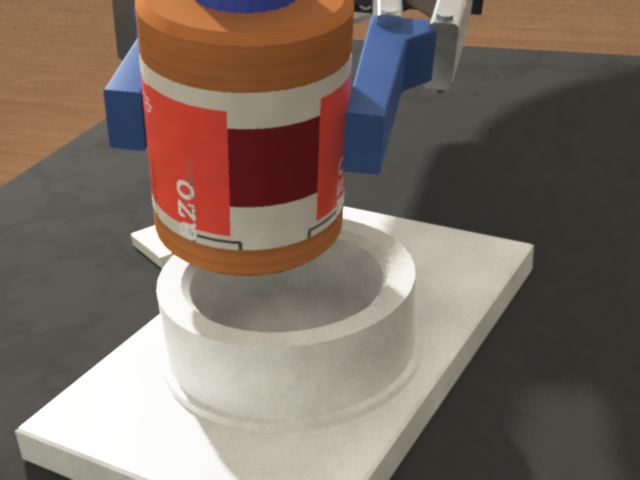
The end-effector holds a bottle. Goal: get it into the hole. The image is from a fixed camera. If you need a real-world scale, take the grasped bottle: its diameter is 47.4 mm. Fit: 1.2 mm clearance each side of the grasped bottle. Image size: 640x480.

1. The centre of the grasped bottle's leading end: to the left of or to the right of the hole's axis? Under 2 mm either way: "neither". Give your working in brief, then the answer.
Lower end at [249, 223], hole at [285, 272]
Gap along the axis ≈ 12.0 mm
Pushed straight in, it lands at [253, 264]
Its miss has a component of 31.6 px to the left
Scale that way ≈ 3.88 px/mm
Offset = 31.6 / 3.88 = 8.1 mm
Answer: left
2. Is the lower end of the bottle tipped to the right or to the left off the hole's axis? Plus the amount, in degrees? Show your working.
Lower end at [249, 223]
50 mm back along its center line: [246, 39]
If it were straight, that would be at [229, 30]
The difference has a component of 15.5 px to the right
At about 4.44 px/mm, that's 15.5 / 4.44 = 3.5 mm
Its tail end leans asin(3.5 / 50) = 4° that way, so its lower end points to the left
Answer: 4° left
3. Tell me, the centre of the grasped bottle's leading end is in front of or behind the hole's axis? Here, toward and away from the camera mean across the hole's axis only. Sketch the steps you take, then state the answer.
Lower end at [249, 223], hole at [285, 272]
Gap along the axis ≈ 12.0 mm
Pushed straight in, it lands at [253, 264]
Its miss has a component of 11.2 px away from the viewer
Scale that way ≈ 1.94 px/mm
Offset = 11.2 / 1.94 = 5.8 mm
Answer: behind
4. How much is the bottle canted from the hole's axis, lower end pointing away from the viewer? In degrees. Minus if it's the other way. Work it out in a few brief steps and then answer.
If it were straight, the bottle would be seen about 63° from end-on
It's seen about 55° from end-on
Its tail end leans 63 - 55 = 8° toward the viewer, so its lower end points away from the viewer
Answer: 8
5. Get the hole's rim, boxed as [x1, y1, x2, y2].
[188, 227, 383, 327]
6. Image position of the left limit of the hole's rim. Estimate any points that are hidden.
[188, 281]
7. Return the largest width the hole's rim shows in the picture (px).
195
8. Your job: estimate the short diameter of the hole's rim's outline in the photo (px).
98
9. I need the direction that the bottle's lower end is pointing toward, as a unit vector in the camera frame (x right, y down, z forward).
[-0.03, 0.81, 0.58]
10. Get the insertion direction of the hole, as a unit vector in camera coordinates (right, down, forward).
[0.05, 0.88, 0.48]
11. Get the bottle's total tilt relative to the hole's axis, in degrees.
9
